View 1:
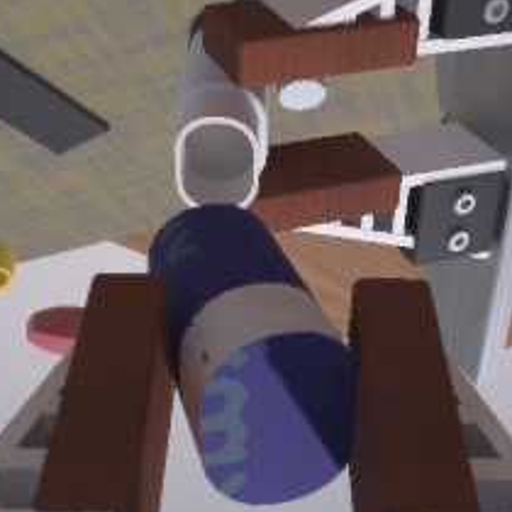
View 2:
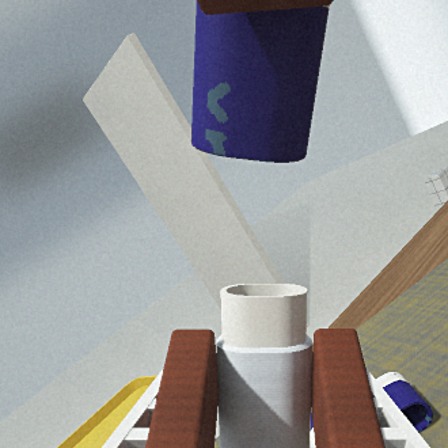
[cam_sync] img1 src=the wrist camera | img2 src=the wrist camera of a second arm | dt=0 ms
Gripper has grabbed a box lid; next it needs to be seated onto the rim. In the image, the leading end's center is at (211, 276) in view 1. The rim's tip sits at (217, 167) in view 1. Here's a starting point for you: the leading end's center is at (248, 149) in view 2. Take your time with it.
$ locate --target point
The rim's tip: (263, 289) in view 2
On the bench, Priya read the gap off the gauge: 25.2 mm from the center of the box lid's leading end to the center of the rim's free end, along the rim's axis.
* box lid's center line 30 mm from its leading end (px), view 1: (277, 410)
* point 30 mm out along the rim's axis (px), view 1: (204, 281)
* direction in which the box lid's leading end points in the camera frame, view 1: [-0.25, -0.44, 0.86]
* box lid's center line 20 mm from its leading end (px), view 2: (261, 15)
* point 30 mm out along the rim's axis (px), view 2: (262, 120)
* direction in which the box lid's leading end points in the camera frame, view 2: [-0.11, 0.85, 0.52]
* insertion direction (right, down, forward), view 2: [0.01, 0.96, 0.27]
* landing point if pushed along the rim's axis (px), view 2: (250, 290)
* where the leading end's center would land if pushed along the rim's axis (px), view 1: (220, 182)
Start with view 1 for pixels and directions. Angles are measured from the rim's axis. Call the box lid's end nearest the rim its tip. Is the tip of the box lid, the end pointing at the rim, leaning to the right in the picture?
No
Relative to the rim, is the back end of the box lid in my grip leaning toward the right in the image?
Yes
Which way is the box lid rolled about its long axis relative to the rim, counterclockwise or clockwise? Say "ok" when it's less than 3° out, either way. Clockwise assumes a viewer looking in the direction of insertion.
ok
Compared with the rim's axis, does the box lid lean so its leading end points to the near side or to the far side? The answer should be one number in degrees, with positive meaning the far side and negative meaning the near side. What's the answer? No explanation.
8.8
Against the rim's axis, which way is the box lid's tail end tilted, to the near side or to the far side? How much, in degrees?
near side, 8.8°
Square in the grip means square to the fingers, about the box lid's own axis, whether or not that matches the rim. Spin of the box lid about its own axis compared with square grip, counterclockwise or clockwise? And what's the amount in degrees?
counterclockwise, 1.0°
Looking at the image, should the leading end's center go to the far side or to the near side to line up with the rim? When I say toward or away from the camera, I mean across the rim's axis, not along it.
near side
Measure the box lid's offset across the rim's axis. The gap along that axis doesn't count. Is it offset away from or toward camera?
Away
